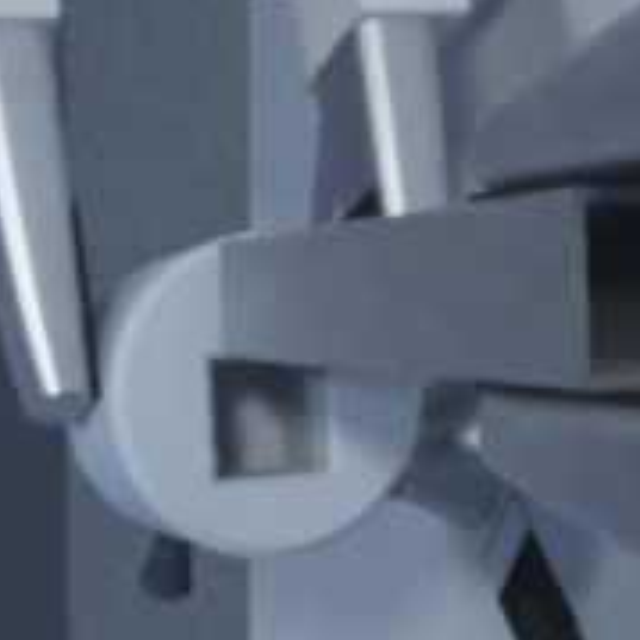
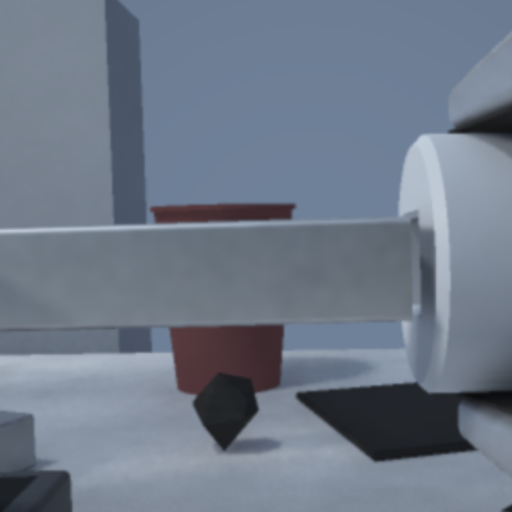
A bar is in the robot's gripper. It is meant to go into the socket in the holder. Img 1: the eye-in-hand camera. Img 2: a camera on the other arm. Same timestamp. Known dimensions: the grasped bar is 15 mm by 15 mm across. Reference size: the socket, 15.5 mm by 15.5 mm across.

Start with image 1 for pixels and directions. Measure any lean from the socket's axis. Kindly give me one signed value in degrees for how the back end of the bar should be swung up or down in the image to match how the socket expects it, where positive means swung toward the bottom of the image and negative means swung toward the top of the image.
-3°
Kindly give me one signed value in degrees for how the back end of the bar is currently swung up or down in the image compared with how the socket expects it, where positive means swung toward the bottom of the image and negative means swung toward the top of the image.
+3°
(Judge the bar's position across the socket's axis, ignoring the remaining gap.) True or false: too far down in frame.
False
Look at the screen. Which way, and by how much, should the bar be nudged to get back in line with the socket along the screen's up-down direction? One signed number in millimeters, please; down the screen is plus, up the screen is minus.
+15 mm
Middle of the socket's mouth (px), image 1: (273, 416)
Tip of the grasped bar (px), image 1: (277, 297)
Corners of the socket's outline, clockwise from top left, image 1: (212, 359), (326, 354), (333, 472), (219, 480)
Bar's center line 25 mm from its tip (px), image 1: (349, 295)
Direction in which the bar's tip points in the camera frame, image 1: [-0.27, 0.01, 0.96]
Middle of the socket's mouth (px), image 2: (411, 263)
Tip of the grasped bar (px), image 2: (406, 267)
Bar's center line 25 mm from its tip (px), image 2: (241, 272)
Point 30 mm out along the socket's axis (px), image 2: (234, 267)
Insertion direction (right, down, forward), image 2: [1.00, -0.03, 0.03]
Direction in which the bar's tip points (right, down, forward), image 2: [1.00, -0.03, -0.03]
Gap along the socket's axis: 3 mm
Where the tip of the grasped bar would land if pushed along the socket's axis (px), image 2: (427, 266)
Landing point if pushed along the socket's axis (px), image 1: (269, 299)
